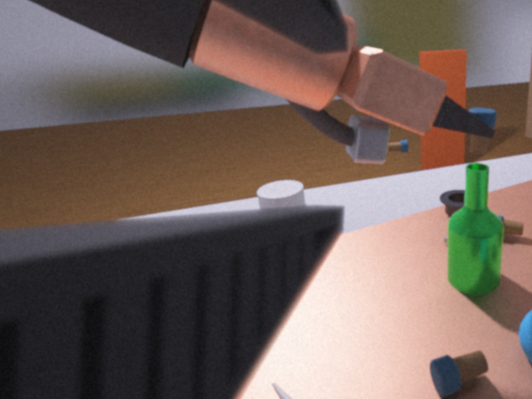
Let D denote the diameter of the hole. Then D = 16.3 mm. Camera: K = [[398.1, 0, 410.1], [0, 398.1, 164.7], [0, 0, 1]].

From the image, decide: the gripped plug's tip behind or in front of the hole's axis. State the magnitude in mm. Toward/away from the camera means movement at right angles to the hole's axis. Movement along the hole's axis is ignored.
Unclear from this view: probably between 1.0 mm in front and 9.0 mm behind. A closer look or another angle would help.
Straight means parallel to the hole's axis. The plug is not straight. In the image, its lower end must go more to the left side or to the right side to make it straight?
right
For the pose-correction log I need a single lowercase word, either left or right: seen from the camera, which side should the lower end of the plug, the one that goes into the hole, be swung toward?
right
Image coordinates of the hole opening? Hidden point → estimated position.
(477, 166)
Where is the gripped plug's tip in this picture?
(477, 151)
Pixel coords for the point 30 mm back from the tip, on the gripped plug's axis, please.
(482, 115)
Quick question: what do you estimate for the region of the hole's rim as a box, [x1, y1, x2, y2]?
[467, 163, 487, 170]
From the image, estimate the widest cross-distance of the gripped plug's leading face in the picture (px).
17 px
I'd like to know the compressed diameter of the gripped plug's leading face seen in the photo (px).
4 px
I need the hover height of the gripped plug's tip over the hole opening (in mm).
12.5 mm
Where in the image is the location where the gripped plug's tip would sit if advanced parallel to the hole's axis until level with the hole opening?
(477, 166)
